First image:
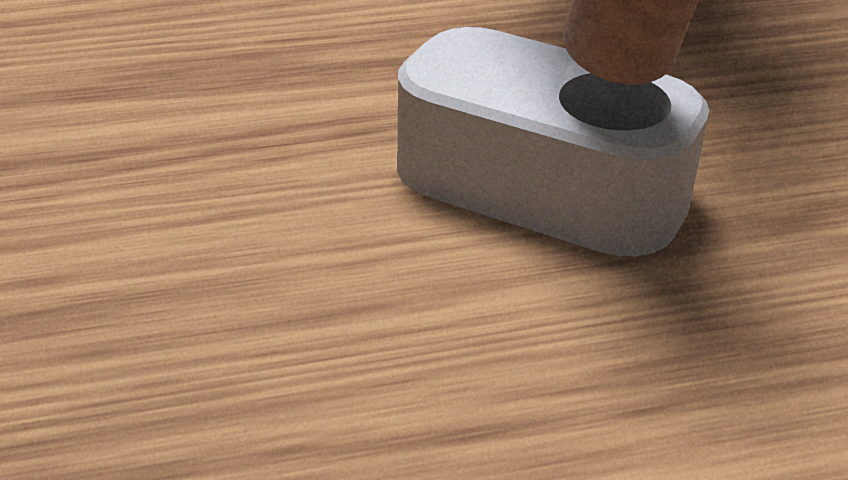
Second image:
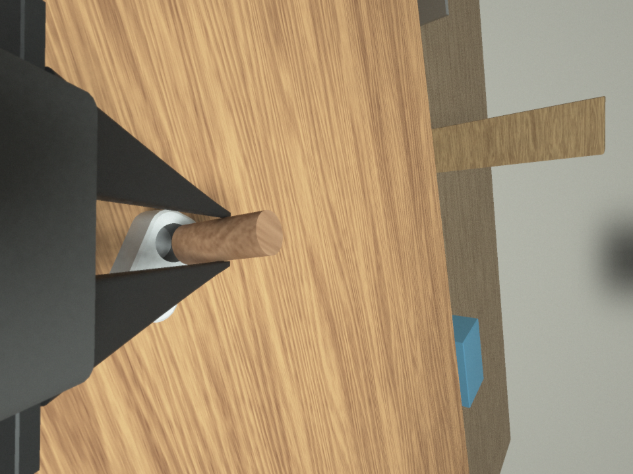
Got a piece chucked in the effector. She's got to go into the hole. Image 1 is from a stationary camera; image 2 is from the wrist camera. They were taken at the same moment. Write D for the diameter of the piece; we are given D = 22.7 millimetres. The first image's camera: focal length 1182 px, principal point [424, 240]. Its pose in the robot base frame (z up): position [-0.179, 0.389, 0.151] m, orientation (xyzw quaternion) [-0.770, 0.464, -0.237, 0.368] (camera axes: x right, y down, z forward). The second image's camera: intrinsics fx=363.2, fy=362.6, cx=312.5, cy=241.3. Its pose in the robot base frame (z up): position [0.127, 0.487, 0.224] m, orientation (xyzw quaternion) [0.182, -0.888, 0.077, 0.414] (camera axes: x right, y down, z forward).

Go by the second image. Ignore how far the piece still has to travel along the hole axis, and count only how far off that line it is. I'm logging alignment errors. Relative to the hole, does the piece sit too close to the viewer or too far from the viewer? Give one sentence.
It sits too far from the viewer.

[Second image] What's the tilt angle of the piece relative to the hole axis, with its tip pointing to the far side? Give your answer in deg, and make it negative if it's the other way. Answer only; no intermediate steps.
-12

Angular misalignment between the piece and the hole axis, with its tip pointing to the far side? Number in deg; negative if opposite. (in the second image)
-12

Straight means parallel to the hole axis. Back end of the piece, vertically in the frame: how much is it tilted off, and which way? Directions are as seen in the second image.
7°, up

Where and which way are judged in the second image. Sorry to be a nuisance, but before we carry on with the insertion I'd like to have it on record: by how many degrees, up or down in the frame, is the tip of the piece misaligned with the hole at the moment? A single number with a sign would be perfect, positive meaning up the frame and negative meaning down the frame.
-7°
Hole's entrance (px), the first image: [614, 100]
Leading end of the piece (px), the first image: [619, 44]
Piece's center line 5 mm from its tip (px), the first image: [625, 24]
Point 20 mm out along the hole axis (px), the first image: [627, 11]
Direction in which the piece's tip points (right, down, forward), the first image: [-0.13, 0.63, 0.77]
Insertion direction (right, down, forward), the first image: [-0.02, 0.79, 0.62]
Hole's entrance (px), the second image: [174, 242]
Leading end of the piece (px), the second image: [188, 244]
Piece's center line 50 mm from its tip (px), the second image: [260, 234]
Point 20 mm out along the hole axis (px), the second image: [193, 243]
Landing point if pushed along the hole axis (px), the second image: [175, 244]
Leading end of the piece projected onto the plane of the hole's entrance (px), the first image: [611, 102]

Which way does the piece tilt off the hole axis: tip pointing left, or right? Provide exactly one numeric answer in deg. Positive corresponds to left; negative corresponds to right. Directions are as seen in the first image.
8
